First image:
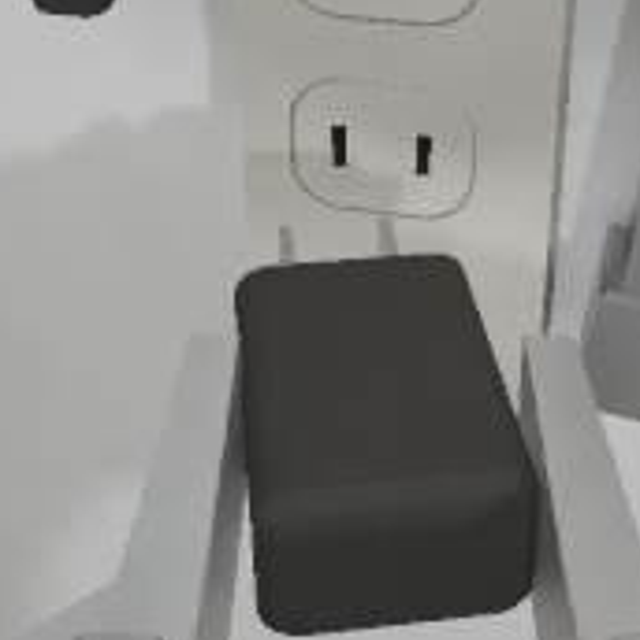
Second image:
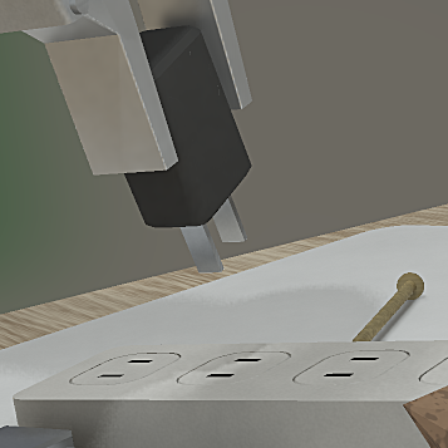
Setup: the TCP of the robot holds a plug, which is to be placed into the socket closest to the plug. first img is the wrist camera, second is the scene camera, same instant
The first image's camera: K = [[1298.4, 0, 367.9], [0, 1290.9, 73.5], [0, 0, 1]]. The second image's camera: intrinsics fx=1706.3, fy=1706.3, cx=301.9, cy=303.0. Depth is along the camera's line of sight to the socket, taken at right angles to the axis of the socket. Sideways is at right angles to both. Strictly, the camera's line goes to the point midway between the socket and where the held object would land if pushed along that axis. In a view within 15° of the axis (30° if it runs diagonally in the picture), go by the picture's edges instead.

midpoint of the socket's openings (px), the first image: [380, 151]
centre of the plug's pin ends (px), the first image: [334, 240]
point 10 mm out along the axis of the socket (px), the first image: [365, 186]
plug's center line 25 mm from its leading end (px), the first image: [359, 364]
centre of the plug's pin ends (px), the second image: [223, 256]
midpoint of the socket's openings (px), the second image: [234, 367]
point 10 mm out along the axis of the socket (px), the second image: [227, 327]
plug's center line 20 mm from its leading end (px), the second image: [194, 184]
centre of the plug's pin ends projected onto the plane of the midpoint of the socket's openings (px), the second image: [242, 367]
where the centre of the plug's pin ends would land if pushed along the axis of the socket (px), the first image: [380, 137]

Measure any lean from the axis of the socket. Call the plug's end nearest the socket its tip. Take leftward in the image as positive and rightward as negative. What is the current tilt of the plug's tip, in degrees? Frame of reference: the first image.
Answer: 19°

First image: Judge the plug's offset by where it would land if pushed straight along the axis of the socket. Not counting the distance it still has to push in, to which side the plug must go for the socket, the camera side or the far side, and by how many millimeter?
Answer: To the far side, 2 mm.

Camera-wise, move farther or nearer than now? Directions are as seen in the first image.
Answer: Farther

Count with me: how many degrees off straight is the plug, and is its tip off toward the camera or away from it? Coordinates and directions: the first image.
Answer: 8 degrees, away from the camera.
